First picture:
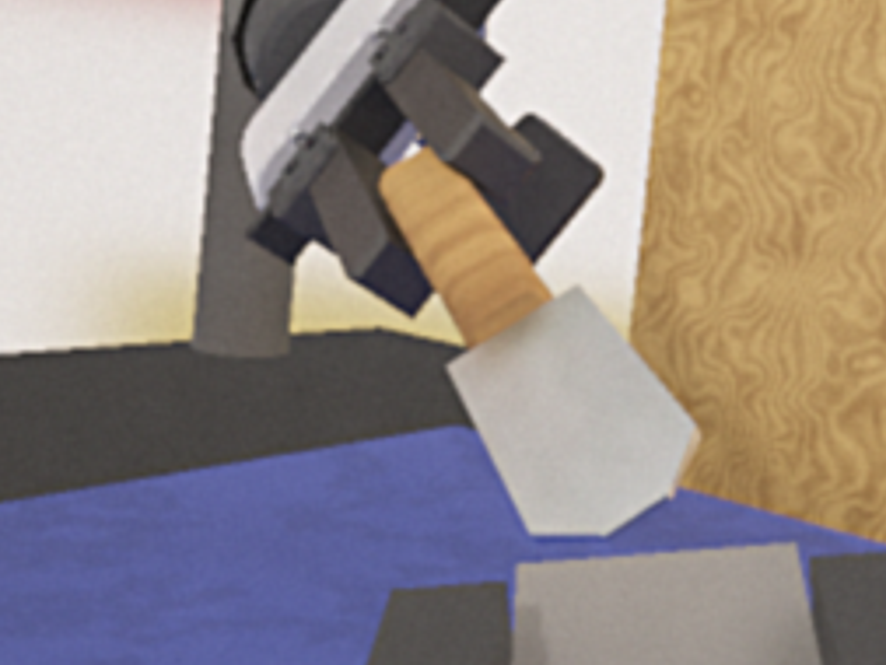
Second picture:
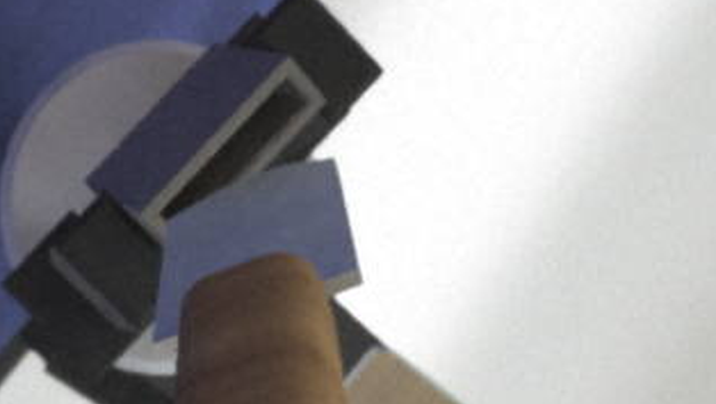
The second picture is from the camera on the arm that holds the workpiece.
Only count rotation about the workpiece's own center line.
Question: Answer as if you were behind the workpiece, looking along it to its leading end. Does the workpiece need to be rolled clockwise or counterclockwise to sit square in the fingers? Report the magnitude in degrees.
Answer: clockwise, 21.6 deg
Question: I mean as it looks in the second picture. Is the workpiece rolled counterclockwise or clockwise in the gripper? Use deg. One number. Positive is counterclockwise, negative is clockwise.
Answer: +21.6
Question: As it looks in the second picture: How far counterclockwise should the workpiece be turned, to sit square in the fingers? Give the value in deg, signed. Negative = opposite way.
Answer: -21.6
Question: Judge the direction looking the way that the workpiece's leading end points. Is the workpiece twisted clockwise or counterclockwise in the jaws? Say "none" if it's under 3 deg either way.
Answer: counterclockwise
